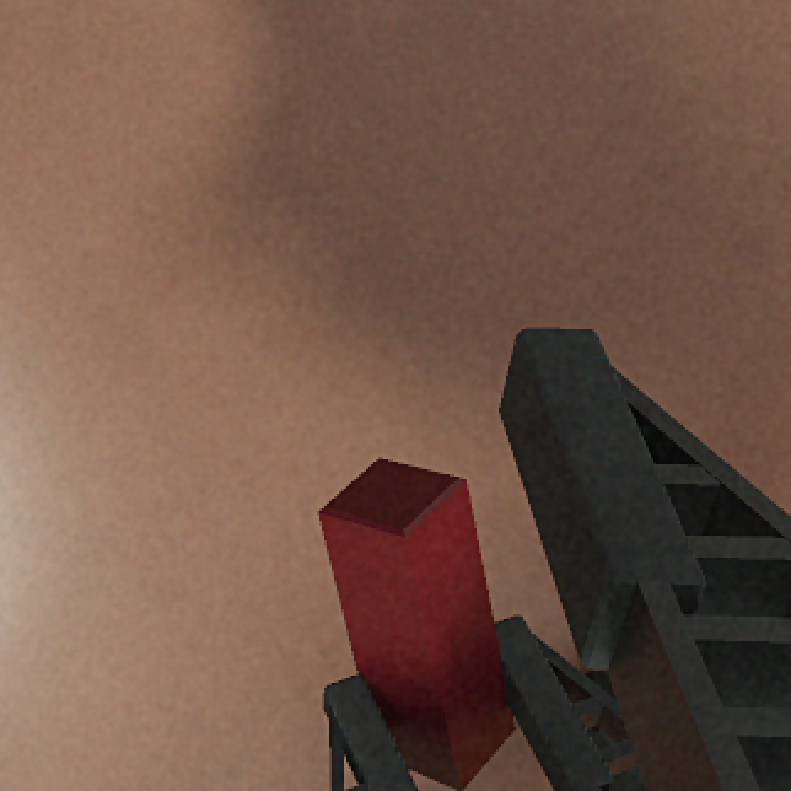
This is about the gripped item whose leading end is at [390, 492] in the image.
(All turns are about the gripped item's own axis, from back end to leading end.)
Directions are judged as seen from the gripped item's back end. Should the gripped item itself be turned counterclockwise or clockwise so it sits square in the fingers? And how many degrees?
Counterclockwise, 32°
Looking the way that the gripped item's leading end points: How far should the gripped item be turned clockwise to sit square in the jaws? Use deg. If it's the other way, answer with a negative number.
-32
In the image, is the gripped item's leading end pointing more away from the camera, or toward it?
Toward
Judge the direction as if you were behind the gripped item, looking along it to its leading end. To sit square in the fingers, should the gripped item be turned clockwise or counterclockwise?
Counterclockwise
